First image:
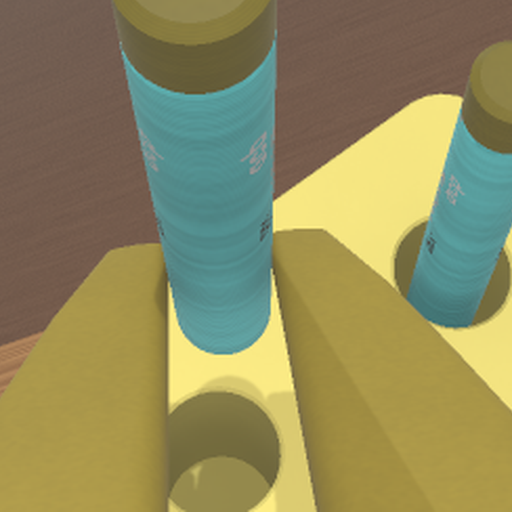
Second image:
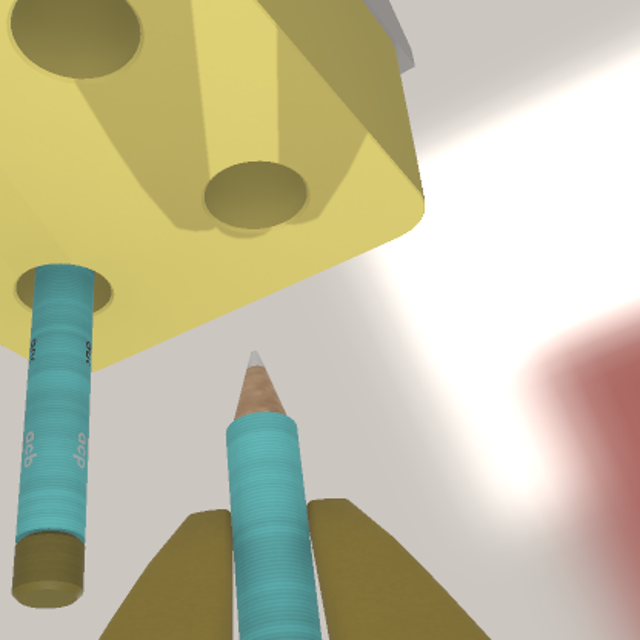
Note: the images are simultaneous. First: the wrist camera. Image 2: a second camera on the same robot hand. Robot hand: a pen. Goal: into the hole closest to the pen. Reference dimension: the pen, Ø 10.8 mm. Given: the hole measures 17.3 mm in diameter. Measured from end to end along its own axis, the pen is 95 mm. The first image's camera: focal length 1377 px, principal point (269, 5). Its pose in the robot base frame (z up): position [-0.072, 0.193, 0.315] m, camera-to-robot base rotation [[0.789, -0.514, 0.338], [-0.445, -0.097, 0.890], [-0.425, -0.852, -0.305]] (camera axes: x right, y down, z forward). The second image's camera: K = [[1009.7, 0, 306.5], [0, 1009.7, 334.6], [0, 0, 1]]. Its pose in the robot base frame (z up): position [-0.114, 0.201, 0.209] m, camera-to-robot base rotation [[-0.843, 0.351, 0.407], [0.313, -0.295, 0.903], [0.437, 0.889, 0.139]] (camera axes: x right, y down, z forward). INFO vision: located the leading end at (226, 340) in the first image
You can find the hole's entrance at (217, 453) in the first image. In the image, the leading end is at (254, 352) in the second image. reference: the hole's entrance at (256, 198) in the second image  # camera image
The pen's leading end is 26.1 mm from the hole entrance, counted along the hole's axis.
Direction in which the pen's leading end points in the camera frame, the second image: [-0.10, -0.79, 0.60]
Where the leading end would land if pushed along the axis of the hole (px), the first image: (228, 401)
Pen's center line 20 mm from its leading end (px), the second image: (264, 461)
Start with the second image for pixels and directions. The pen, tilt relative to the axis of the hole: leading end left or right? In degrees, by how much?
1° left
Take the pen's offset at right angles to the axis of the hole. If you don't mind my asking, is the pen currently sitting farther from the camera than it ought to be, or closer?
farther
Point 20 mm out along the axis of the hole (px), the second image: (263, 295)
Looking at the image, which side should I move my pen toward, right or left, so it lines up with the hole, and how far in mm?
Right, 2 mm
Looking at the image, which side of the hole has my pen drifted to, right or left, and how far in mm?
Left, 2 mm
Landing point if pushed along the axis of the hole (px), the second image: (245, 225)
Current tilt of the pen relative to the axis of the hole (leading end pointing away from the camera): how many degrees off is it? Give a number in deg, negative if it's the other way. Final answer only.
4
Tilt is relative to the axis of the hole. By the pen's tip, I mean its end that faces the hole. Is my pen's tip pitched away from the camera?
Yes.
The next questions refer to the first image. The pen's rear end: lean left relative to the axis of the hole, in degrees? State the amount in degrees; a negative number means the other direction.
1
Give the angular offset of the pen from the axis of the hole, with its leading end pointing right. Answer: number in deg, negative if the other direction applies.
1
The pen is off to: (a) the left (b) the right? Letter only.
b
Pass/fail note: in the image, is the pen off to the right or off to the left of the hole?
Off to the right
